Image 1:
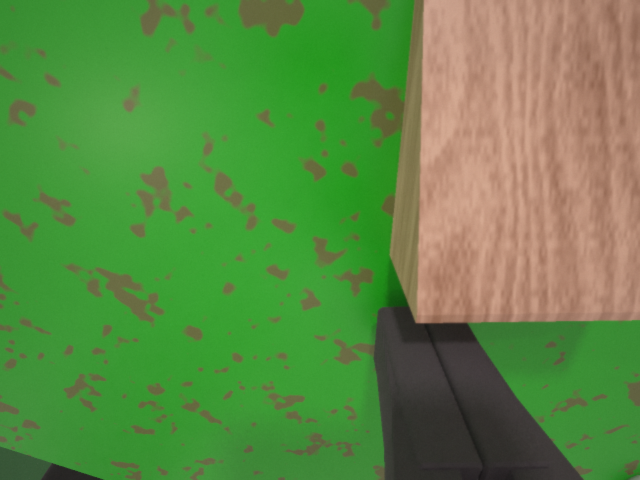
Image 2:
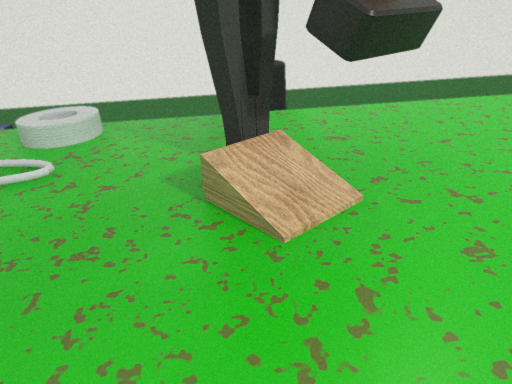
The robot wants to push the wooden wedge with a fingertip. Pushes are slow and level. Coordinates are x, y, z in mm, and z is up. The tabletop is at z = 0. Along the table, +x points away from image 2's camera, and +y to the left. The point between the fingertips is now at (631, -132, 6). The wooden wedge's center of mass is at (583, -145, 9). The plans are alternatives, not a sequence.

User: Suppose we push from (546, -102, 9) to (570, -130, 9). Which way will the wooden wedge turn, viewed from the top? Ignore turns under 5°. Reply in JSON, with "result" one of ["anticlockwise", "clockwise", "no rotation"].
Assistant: {"result": "no rotation"}

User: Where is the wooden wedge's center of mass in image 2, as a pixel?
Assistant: (270, 179)

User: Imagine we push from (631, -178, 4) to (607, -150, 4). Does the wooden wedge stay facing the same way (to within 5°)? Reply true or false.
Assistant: false

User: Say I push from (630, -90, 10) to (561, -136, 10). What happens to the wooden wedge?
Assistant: It slides, and turns counterclockwise by about 40° (seen from above).

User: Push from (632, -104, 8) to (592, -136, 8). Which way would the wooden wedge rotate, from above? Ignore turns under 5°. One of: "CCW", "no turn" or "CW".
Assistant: no turn
